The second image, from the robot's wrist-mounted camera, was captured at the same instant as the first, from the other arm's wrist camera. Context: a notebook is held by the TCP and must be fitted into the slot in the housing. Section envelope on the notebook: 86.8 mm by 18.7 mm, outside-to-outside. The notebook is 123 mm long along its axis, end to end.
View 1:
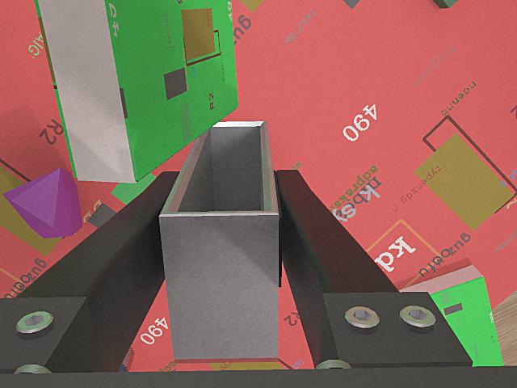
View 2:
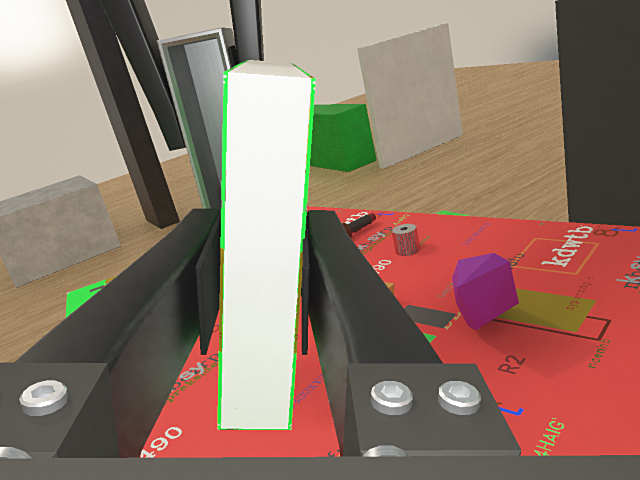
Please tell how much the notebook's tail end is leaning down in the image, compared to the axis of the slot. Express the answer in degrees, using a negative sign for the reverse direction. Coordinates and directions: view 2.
-1

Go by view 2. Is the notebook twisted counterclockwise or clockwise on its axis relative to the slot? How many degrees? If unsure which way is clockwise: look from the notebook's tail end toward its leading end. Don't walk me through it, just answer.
Clockwise, 15°

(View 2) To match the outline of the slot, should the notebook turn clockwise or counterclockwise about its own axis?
Counterclockwise

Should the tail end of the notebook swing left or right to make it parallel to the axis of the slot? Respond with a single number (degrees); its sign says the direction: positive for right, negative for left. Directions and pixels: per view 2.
-2

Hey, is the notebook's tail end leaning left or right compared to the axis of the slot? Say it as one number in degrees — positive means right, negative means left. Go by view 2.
2

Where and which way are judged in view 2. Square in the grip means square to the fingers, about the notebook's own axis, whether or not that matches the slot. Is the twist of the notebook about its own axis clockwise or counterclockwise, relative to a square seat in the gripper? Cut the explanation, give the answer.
Clockwise

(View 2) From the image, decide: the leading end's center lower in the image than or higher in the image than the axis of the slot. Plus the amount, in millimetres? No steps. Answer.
Lower, 7 mm

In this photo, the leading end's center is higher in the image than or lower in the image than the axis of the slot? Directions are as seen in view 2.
Lower

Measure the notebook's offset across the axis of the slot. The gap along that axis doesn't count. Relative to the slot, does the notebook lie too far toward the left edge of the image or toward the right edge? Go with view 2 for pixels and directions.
It lies too far toward the right edge.

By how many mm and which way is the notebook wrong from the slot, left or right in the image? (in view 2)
21 mm right

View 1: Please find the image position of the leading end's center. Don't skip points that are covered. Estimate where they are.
(176, 135)

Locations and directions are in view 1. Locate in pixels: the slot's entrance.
(229, 153)

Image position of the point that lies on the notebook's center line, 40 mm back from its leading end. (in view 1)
(160, 10)

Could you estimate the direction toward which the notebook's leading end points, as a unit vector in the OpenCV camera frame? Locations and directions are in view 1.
[0.05, 0.92, 0.39]

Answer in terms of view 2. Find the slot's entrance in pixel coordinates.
(218, 148)

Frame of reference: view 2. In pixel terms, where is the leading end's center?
(265, 165)

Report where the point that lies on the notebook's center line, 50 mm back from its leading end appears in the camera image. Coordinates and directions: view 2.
(264, 194)

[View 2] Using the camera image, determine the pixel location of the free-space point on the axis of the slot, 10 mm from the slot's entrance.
(215, 153)

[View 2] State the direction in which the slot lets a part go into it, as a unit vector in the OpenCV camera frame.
[-0.05, -0.35, 0.94]

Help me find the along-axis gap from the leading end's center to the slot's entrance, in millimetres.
3 mm

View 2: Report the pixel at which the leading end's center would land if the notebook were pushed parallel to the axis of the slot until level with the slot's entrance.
(265, 164)

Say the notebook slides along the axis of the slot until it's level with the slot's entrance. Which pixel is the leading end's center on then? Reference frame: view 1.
(176, 145)
